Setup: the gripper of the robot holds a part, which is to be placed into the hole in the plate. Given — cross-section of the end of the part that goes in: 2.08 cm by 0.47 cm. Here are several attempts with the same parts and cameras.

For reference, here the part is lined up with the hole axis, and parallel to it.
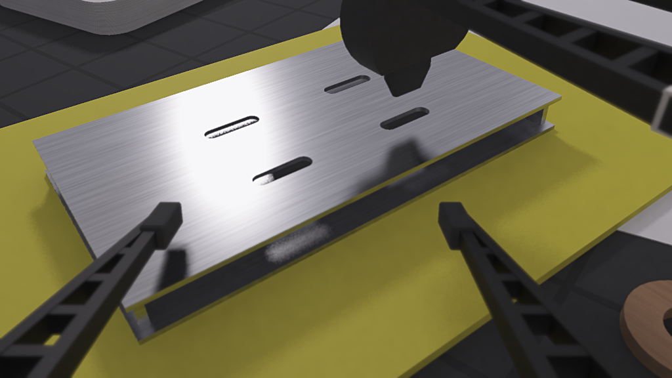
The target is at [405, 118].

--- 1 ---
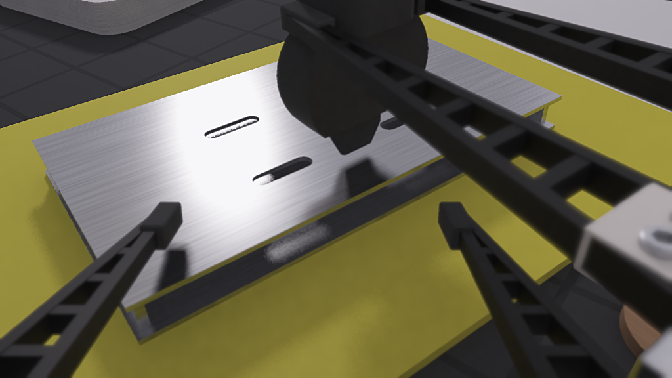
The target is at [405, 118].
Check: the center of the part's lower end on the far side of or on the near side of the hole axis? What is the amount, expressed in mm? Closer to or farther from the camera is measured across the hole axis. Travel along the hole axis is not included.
26.2 mm to the near side

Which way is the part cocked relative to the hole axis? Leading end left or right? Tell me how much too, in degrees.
0°

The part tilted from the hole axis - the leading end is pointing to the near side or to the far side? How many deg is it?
0°
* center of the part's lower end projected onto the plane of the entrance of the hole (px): [355, 155]
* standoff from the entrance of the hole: 3.5 mm

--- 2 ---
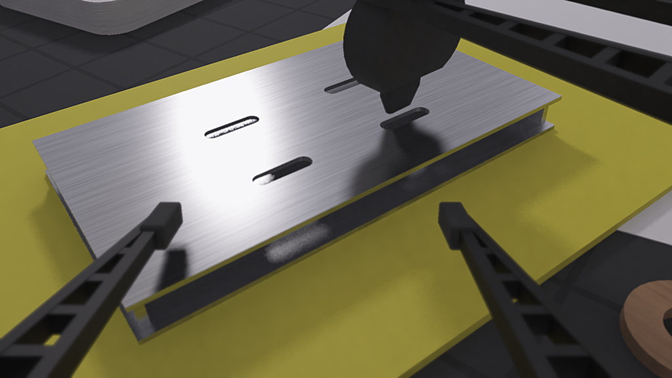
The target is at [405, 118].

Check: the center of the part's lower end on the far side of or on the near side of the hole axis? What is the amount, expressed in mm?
2.9 mm to the far side

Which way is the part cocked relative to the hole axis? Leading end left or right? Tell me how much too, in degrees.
3° left

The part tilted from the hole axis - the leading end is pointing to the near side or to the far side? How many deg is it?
3° to the near side
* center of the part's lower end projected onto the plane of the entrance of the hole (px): [397, 113]
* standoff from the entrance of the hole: 2.6 mm

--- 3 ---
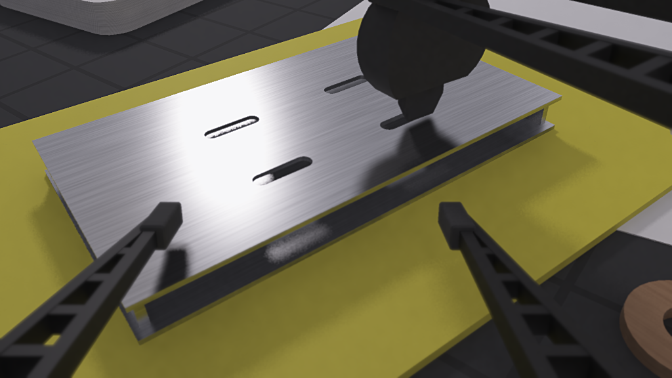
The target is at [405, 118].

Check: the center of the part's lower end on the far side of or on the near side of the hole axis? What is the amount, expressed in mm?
1.0 mm to the near side

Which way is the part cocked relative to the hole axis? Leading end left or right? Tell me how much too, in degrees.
0°

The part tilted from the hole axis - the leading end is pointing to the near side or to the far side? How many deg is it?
3° to the near side
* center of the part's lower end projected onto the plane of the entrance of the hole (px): [419, 120]
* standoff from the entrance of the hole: 1.8 mm

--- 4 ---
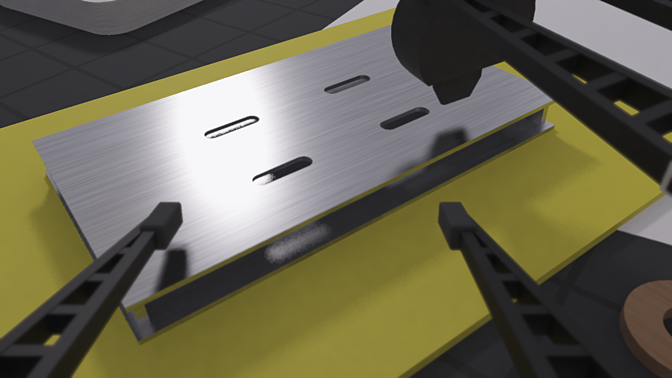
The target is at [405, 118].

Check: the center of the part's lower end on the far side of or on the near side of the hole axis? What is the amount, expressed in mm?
4.1 mm to the far side

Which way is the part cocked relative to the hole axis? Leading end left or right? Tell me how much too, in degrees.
0°

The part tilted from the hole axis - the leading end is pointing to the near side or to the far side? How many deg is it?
3° to the far side
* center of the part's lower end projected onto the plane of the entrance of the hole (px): [453, 115]
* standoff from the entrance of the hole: 7.1 mm

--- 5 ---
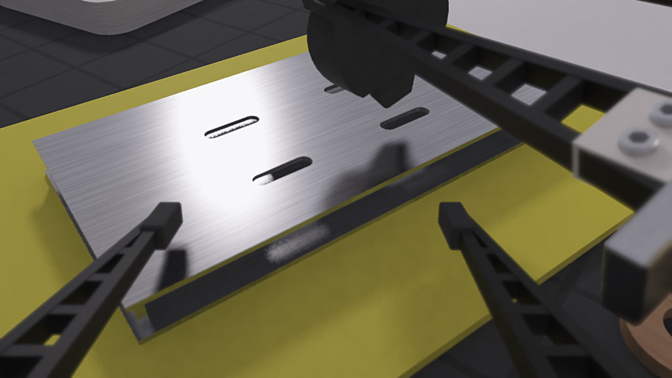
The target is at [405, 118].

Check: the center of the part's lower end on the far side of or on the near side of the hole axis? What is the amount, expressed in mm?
3.0 mm to the near side

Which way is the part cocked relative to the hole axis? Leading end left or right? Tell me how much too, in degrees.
14° right

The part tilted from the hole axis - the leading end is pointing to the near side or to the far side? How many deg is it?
7° to the far side
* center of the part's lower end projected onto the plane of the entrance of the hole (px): [396, 121]
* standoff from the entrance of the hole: 9.9 mm

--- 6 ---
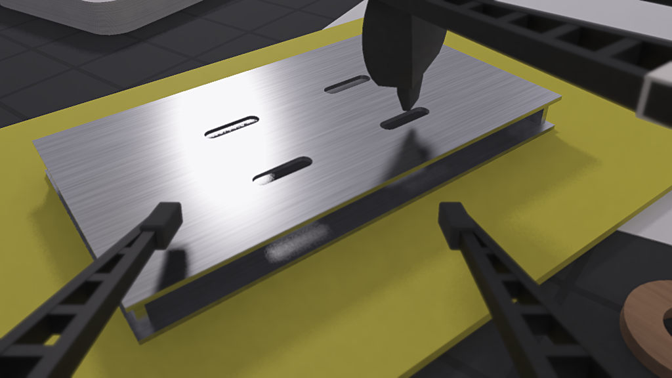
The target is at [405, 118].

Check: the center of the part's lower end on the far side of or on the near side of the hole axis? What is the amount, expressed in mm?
1.9 mm to the near side

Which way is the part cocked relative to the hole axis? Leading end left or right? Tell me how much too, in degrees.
4° right

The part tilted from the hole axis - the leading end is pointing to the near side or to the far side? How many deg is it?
4° to the near side
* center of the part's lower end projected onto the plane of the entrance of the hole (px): [409, 120]
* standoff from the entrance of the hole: 7.3 mm

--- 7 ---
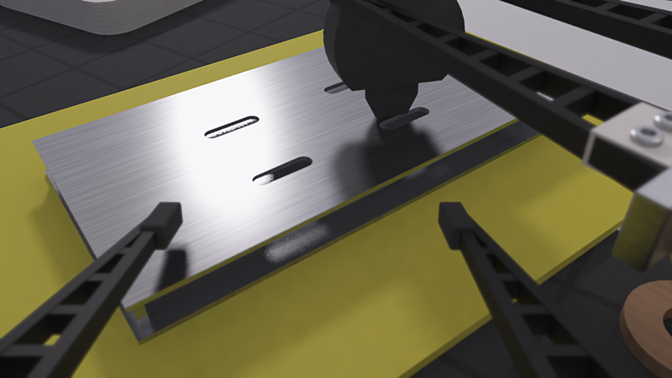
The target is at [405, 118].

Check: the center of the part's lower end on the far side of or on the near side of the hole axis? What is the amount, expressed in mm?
1.7 mm to the far side

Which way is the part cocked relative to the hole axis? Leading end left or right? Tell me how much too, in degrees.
1° right

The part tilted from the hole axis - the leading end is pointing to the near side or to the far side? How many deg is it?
7° to the near side
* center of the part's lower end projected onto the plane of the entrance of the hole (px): [391, 115]
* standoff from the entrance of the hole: 0.5 mm
